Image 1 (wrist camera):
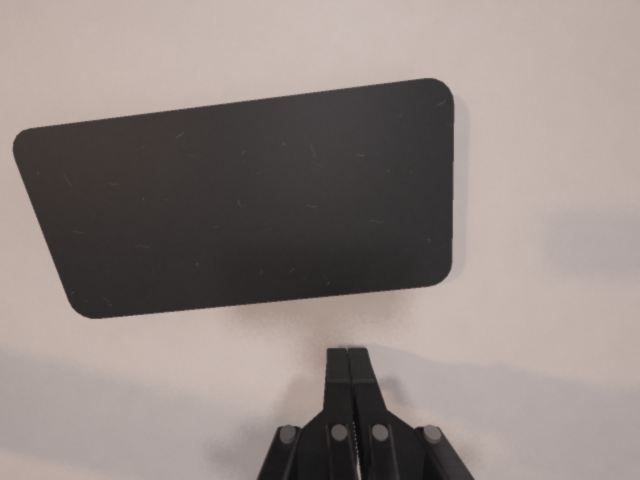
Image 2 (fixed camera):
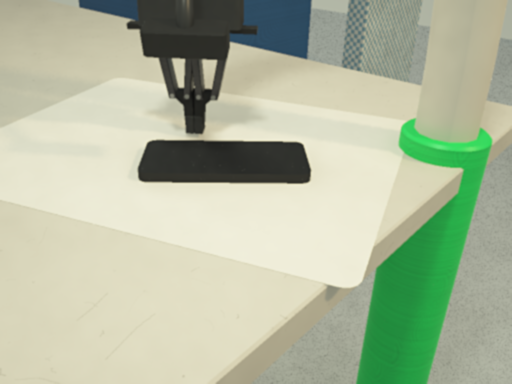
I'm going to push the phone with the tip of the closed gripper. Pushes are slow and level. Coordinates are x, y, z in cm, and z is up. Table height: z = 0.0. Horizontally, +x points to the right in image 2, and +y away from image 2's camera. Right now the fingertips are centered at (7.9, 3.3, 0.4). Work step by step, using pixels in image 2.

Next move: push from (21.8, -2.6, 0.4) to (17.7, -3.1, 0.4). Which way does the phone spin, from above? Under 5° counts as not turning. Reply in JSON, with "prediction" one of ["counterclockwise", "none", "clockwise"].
Center of mass: (225, 160)
Path: (331, 157) to (290, 158)
Looking along the push, its line passes 0.3 cm right of the center of mass.
That leaves almost no lever to turn it.
Answer: {"prediction": "none"}
